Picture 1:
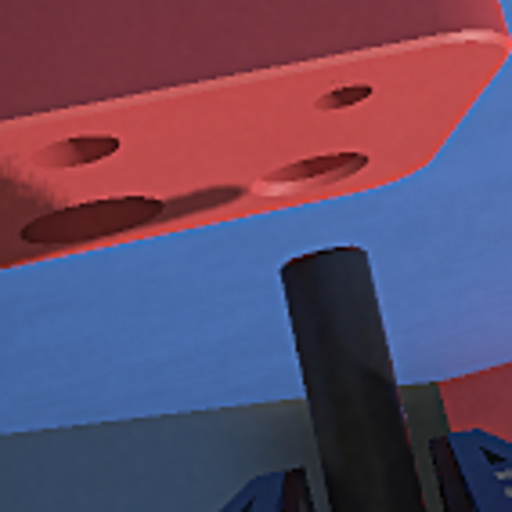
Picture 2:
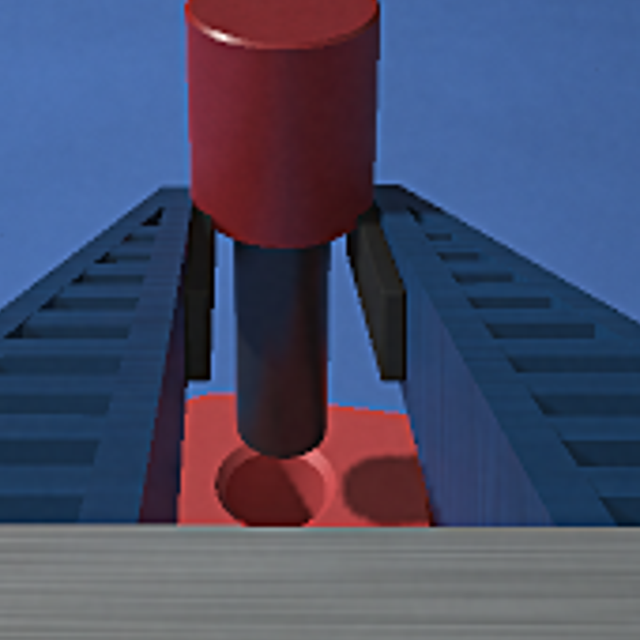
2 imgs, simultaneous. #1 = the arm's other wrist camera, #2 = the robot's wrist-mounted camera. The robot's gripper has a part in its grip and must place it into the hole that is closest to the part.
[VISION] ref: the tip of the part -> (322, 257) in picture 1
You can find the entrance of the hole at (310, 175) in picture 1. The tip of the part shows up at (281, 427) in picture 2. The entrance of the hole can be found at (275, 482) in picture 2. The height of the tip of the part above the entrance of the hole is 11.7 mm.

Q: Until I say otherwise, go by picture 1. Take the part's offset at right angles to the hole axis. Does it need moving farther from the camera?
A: Yes.

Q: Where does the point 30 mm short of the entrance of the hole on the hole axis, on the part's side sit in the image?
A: (366, 393)

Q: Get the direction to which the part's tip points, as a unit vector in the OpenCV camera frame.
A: [-0.21, -0.96, 0.20]

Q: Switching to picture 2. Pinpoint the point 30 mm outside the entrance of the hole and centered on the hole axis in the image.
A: (267, 302)

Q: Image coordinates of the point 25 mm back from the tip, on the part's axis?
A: (281, 269)

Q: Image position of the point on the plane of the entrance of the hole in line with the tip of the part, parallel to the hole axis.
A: (284, 495)

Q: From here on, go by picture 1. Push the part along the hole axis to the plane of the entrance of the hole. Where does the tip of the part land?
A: (300, 173)

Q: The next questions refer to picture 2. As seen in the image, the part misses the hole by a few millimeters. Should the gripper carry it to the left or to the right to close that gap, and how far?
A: To the left, 1.1 mm

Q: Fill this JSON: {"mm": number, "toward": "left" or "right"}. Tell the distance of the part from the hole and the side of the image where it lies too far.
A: {"mm": 1.1, "toward": "right"}
